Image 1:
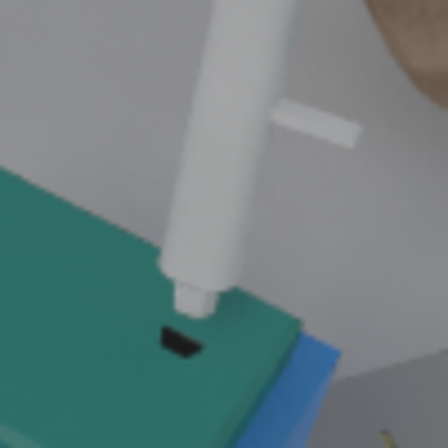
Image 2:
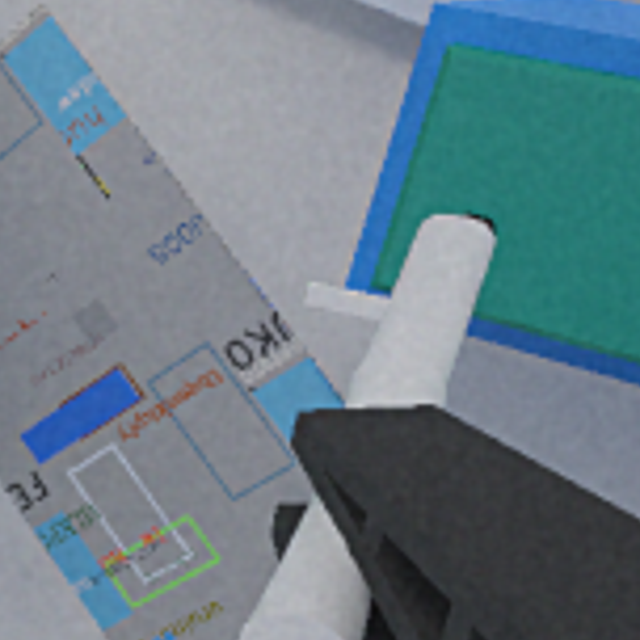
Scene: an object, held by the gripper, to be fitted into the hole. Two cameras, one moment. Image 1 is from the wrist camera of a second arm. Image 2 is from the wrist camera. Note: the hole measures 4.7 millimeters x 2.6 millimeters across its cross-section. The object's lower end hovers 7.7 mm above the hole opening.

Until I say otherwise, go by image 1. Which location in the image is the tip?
(190, 309)

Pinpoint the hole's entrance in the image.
(179, 343)

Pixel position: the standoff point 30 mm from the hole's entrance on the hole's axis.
(233, 155)

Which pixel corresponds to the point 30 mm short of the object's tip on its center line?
(246, 53)

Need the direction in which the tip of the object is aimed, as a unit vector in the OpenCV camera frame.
[-0.08, 0.78, 0.62]

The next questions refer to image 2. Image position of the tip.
(461, 224)

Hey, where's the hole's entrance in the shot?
(475, 226)

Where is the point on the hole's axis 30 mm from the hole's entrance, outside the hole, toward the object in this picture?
(420, 264)

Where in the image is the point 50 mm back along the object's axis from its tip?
(382, 431)

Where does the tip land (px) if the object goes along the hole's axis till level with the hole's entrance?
(474, 216)

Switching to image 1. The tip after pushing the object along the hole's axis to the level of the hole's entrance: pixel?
(178, 353)

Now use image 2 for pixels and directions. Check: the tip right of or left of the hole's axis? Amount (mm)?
Left, 0.3 mm

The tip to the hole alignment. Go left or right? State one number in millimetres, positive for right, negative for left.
+0.3

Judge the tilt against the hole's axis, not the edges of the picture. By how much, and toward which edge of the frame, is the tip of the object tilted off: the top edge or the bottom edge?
14.6° toward the top edge

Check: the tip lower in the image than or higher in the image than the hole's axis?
Higher

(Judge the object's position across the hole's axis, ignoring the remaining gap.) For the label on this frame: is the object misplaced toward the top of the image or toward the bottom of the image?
Top

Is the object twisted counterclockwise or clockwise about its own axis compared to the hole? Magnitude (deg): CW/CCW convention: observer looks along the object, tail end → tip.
Can't tell exactly from this view: somewhere between 8.0° clockwise and 21.0° counterclockwise. I'd look again from closer, or from another side.

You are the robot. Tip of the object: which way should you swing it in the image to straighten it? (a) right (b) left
a

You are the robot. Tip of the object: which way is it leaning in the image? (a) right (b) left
b
